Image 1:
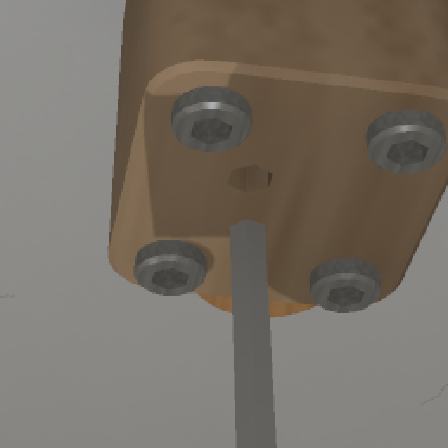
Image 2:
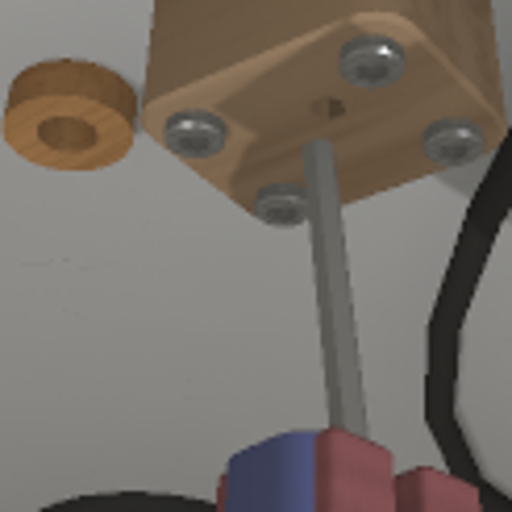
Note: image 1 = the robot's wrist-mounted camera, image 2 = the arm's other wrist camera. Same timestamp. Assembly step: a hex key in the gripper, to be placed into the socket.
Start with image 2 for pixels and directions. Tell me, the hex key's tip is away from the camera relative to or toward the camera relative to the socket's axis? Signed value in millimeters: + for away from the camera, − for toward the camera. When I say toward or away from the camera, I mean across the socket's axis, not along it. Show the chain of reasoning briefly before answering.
Image 2: tip at (317, 147), socket at (327, 108)
Image 1: tip at (247, 230), socket at (250, 178)
Let g be the gap along the axis, d the offset away from image 2's camera, and s the offset to the right in image 2
s ≈ -1.0 mm
In image 2 it looks 3.8 mm out along the axis: 0.8 g + 0.59 d = 3.8
In image 1 it looks -0.3 mm across the axis (right is positive): 0.71 d + 0.7 s = -0.3
Solving: g = 4.3 mm, d = 0.6 mm
Answer: 0.6
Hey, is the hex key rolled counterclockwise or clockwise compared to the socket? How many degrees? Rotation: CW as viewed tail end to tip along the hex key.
Counterclockwise, 12°
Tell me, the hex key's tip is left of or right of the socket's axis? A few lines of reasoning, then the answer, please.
Tip at (317, 147), socket at (327, 108)
Gap along the axis ≈ 4.3 mm
Pushed straight in, it lands at (317, 111)
Its miss has a component of 9.7 px left
Scale that way ≈ 9.96 px/mm
Offset = 9.7 / 9.96 = 1.0 mm
Answer: Left
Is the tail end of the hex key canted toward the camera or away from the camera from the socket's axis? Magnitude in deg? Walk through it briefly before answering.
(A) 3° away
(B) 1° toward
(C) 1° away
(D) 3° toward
If it were straight, the hex key would be seen about 55° from end-on
It's seen about 52° from end-on
Its tail end leans 55 - 52 = 3° toward the camera, so its tip points away from the camera
Answer: D
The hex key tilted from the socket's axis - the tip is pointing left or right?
Left
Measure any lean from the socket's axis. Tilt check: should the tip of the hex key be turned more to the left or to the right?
right
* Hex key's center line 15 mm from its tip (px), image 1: (253, 388)
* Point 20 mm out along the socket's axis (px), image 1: (253, 401)
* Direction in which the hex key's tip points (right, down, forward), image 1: [-0.02, -0.63, 0.78]
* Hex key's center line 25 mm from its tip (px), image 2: (344, 387)
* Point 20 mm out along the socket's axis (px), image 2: (328, 291)
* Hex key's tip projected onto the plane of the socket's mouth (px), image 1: (246, 186)
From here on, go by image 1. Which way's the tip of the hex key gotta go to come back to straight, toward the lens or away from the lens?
Toward
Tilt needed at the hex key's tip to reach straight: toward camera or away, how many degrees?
Toward, 6°
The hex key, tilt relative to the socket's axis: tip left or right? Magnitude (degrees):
Left, 1°
